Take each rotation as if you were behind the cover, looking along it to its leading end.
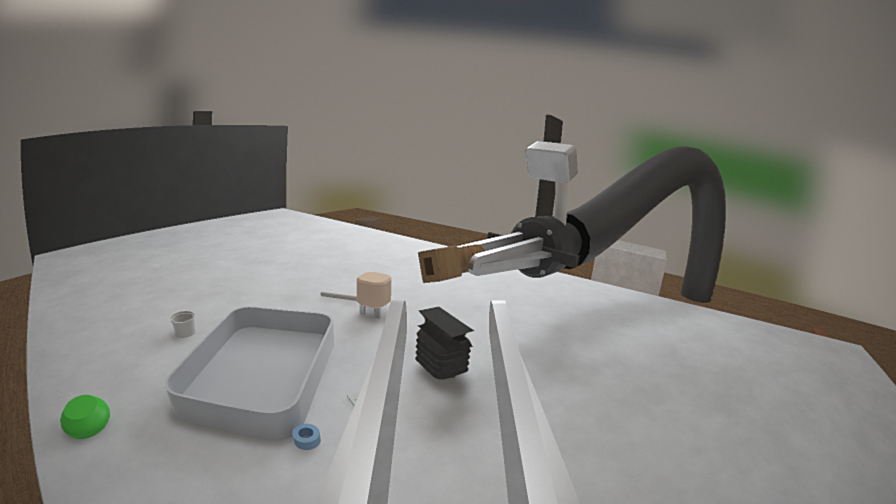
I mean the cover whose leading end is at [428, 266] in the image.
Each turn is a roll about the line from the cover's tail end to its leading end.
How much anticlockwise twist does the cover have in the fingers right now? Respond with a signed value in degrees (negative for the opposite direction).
-21
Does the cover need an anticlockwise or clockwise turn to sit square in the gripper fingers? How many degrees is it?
21 deg anticlockwise
